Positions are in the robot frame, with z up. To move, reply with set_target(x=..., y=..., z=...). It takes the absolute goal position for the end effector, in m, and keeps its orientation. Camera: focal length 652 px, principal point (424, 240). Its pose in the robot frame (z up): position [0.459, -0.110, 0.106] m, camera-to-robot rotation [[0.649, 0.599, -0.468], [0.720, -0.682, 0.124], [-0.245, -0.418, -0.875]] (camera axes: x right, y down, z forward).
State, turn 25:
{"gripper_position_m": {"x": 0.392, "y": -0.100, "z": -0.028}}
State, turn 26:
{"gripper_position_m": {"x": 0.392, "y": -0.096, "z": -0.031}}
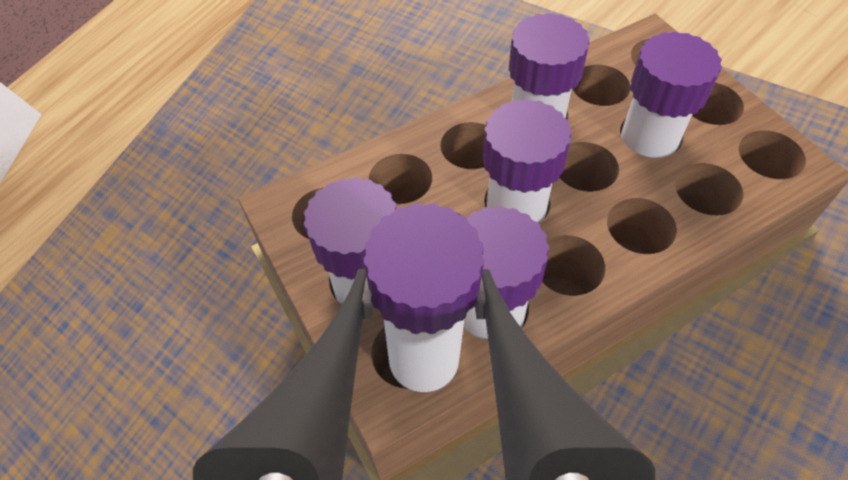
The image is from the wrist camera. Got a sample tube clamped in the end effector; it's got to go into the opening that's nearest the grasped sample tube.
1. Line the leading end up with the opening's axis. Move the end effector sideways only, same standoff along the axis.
set_target(x=0.387, y=-0.098, z=-0.030)
